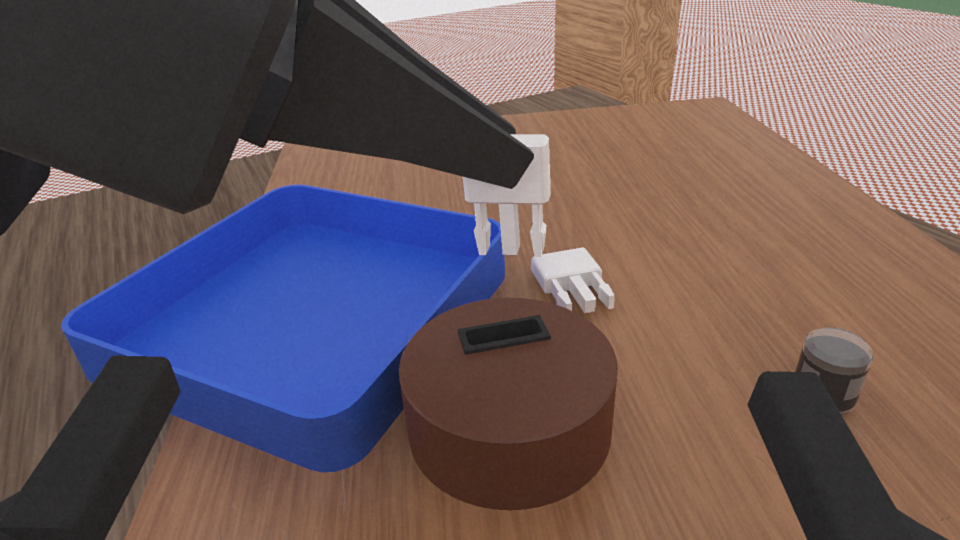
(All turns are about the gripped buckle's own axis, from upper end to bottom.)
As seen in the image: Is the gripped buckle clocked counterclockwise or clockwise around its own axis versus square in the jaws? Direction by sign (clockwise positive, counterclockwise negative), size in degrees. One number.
+26
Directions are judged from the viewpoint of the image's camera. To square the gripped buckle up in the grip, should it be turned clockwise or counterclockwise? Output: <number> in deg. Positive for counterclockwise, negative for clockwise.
+26
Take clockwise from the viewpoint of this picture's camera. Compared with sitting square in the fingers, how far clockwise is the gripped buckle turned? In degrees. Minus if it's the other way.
+26
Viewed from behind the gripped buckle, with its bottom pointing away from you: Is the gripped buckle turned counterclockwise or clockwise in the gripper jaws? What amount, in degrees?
26° clockwise
